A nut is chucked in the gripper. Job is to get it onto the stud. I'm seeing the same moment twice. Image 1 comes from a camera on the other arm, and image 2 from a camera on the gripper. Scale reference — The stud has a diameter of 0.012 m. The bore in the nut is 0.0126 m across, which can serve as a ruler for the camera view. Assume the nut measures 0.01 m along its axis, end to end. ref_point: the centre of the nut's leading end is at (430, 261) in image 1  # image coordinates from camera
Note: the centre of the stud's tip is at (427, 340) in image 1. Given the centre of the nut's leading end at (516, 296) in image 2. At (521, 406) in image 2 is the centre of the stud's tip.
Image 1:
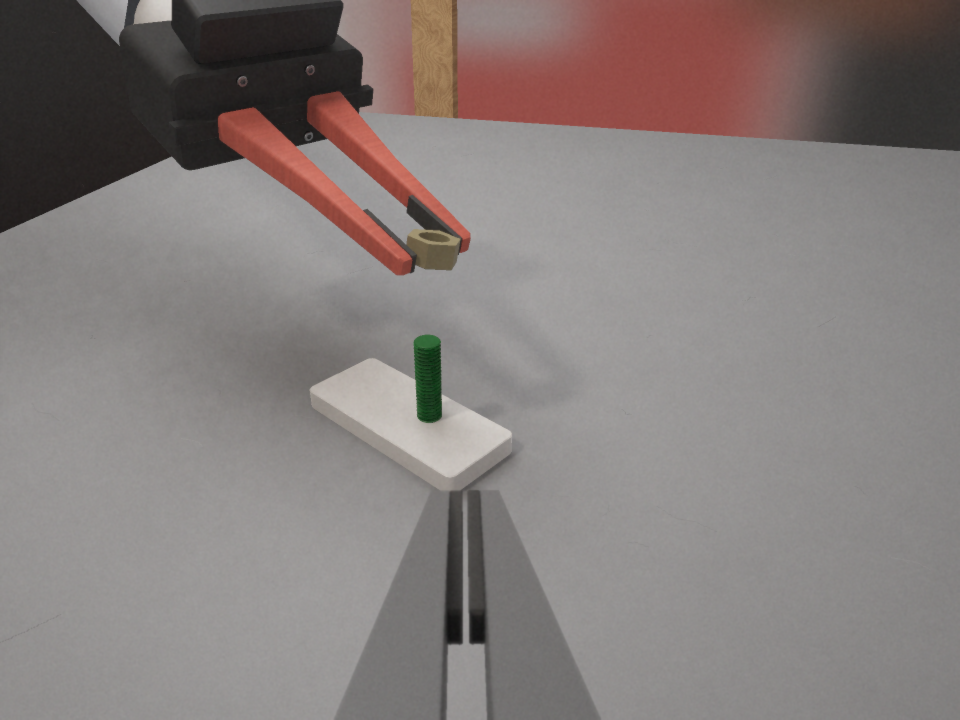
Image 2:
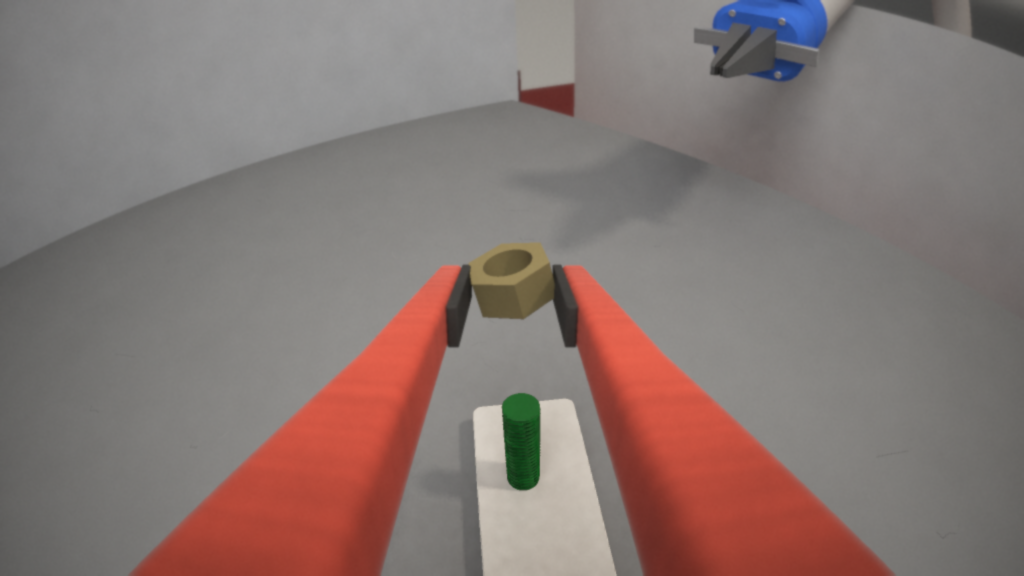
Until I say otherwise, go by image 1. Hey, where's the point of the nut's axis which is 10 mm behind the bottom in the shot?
(434, 237)

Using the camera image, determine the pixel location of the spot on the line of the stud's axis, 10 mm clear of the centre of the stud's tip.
(426, 320)

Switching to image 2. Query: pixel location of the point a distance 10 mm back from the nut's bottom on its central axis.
(507, 263)

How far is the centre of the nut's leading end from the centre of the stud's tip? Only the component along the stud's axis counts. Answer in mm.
37.9 mm

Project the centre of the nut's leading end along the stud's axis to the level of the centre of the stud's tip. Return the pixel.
(520, 396)

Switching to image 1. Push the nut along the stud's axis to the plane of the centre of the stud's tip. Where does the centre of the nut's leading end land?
(433, 344)

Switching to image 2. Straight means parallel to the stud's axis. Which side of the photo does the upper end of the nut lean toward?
The left.

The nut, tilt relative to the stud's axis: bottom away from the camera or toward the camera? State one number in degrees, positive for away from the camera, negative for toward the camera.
-1.8

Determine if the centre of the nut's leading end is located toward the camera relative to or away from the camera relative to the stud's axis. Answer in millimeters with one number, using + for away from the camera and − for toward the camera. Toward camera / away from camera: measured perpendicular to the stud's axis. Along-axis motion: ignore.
3.9

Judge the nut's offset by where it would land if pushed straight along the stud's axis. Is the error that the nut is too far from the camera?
Yes

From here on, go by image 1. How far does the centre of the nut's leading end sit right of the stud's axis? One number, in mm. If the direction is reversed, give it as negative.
2.5

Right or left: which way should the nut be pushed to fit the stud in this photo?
It should be pushed to the left.

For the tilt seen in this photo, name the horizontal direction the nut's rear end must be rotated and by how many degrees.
Left, 9.9°

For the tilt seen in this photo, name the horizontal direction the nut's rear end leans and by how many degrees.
Right, 9.9°

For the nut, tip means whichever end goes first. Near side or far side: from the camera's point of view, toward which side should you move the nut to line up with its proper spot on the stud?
Far side

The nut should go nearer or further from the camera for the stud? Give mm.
Further, 3.0 mm.

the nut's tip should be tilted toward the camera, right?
no

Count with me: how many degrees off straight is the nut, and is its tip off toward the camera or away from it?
5.8 degrees, toward the camera.
